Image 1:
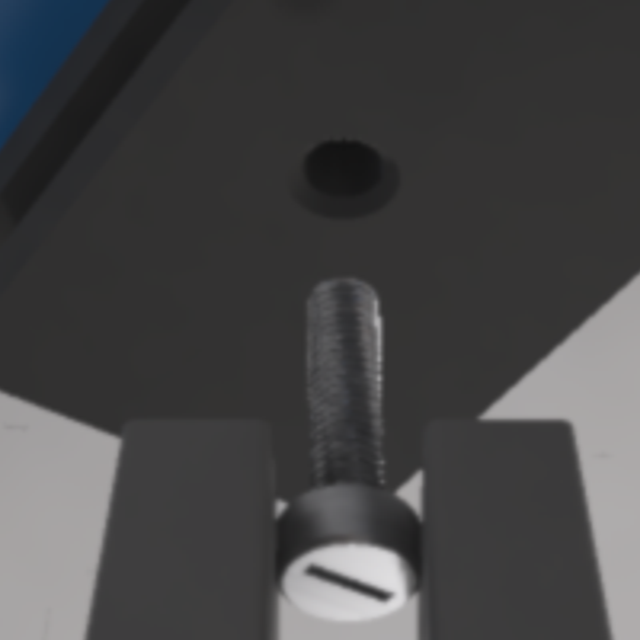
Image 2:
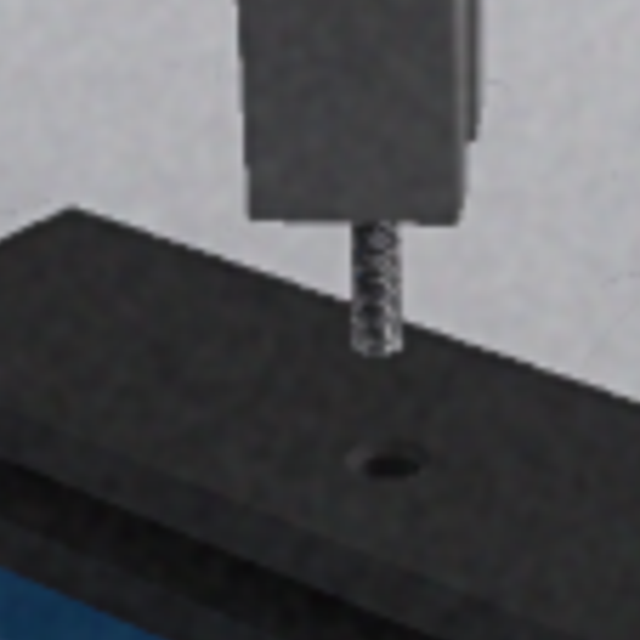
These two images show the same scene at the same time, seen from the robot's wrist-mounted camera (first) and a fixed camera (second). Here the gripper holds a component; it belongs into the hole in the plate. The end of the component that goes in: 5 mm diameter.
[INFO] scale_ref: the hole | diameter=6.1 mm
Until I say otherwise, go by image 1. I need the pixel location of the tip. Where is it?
[343, 299]
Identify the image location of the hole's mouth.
[343, 179]
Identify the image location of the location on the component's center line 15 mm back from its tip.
[346, 466]
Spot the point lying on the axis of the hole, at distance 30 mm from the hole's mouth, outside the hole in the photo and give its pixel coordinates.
[343, 499]
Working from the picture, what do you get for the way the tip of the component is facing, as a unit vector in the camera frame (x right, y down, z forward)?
[-0.02, -0.79, 0.61]
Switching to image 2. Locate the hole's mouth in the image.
[388, 459]
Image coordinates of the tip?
[377, 344]
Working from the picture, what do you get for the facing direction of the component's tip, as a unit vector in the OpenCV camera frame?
[0.06, 0.87, 0.48]
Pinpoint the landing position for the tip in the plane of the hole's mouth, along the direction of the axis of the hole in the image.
[379, 459]
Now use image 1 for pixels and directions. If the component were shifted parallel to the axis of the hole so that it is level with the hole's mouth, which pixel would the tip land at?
[343, 171]
